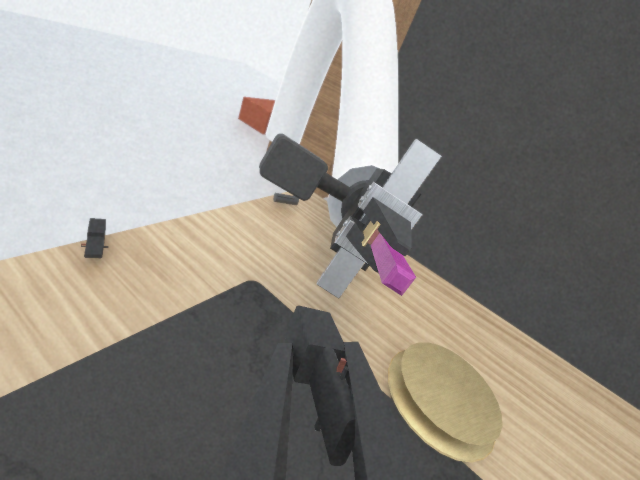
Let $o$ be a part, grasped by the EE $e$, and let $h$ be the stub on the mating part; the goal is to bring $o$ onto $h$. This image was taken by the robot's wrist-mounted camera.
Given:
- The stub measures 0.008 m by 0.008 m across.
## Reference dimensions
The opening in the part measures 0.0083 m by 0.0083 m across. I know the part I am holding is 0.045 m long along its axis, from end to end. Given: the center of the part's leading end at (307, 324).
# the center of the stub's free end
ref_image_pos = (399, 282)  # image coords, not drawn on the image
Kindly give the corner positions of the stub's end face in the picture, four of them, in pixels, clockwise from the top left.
(398, 272), (410, 280), (401, 291), (389, 283)
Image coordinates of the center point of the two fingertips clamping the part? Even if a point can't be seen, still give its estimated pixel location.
(318, 350)
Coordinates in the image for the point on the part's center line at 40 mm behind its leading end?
(340, 424)
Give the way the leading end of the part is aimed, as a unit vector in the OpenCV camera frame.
[-0.21, -0.31, 0.93]
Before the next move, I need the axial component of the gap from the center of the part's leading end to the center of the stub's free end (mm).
3.5 mm
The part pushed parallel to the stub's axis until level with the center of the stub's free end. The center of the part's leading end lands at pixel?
(308, 319)
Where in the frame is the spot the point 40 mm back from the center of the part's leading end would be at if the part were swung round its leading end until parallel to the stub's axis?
(287, 412)
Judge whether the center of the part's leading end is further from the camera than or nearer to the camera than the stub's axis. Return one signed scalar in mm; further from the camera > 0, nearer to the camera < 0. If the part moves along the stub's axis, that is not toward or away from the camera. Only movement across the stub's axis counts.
12.2
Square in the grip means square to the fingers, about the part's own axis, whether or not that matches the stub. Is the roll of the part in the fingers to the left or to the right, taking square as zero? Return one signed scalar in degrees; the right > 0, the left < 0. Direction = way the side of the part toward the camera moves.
22
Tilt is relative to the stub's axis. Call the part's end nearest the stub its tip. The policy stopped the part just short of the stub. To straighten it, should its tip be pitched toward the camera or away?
Its tip should be pitched away from the camera.
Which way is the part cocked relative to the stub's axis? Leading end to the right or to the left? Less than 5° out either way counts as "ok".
Left
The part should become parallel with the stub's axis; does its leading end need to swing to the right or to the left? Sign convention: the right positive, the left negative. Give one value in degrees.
16
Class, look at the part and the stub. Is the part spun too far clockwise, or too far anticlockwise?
anticlockwise
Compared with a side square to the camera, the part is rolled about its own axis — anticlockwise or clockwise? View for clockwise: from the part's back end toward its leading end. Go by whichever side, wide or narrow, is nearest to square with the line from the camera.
Clockwise
